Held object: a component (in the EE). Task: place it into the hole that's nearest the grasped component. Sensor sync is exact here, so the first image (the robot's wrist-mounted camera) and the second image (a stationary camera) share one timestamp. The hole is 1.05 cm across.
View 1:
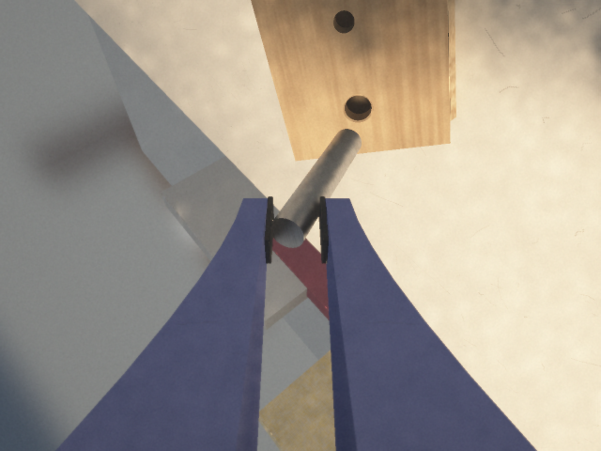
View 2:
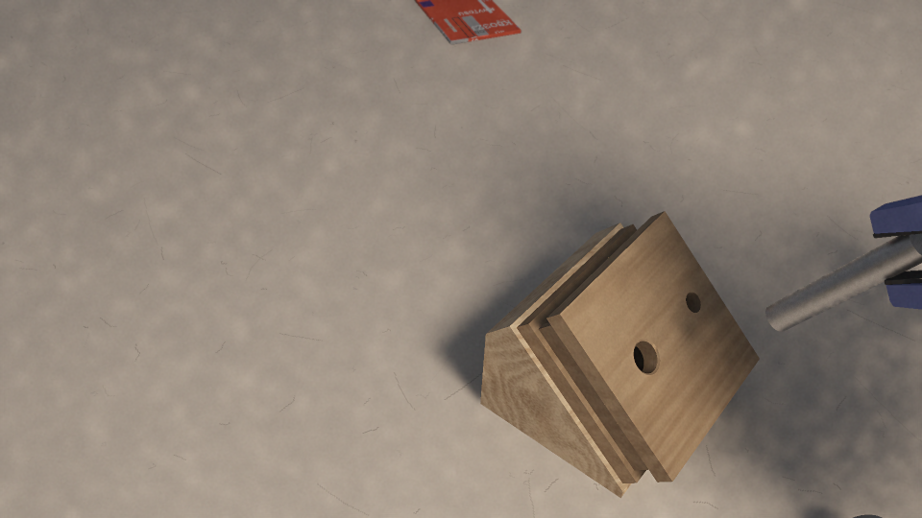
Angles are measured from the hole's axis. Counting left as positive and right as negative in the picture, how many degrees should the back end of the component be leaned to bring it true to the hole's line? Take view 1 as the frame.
-12°

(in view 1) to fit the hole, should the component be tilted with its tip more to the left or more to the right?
left

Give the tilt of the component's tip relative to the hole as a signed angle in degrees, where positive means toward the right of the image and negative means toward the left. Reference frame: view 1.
+12°

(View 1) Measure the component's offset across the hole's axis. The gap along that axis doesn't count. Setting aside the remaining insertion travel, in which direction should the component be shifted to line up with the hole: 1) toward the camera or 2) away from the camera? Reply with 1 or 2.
2

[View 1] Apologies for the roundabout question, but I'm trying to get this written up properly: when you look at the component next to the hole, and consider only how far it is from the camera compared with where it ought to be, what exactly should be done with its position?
Move it farther from the camera
